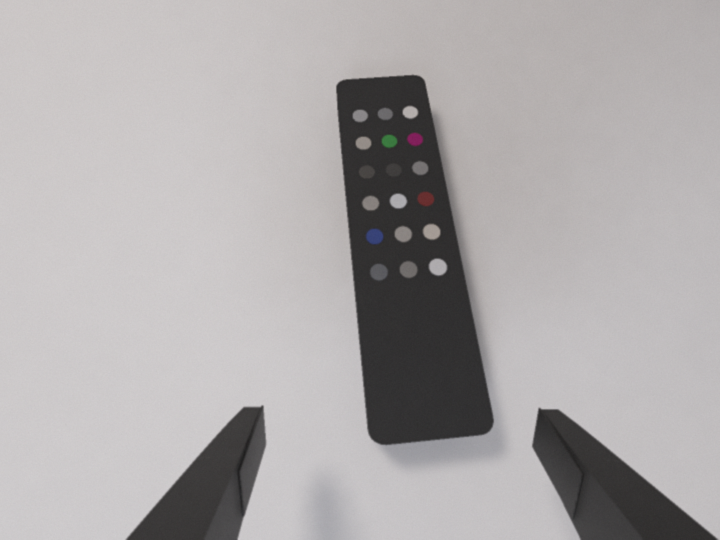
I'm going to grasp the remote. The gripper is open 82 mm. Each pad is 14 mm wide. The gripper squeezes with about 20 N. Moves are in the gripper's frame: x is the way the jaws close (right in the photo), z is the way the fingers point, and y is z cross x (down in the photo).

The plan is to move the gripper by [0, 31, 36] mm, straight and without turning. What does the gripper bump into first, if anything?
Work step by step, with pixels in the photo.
Path of the gripper's tip: [400, 426] to [388, 428]
Height above the table: 38 mm to -10 mm
After 34 mm, a finger hits the table at [498, 443].
Answer: The table
